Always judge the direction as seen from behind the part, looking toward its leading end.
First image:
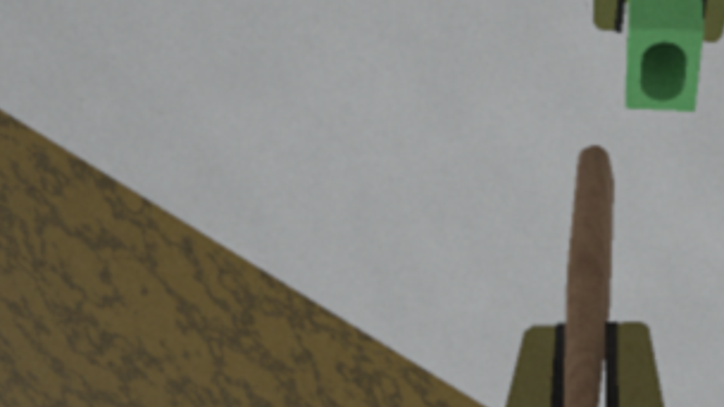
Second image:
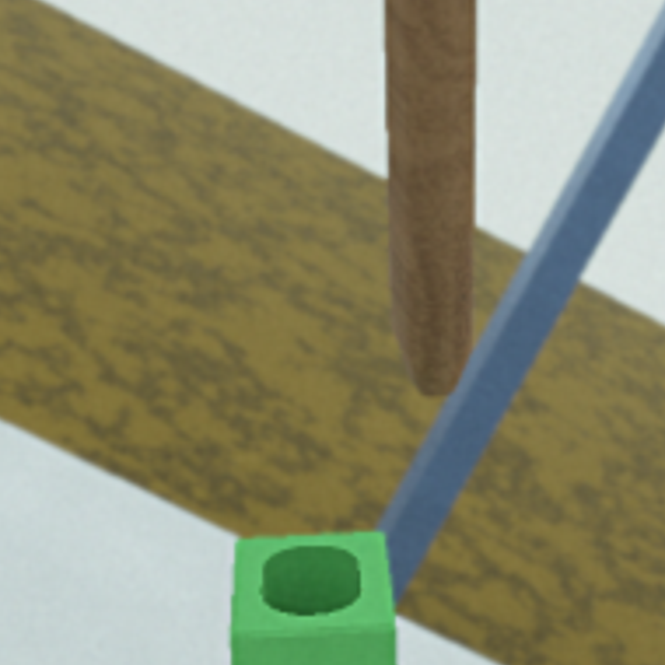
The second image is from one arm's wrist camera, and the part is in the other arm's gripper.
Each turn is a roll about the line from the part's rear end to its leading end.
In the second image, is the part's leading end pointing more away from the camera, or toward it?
away
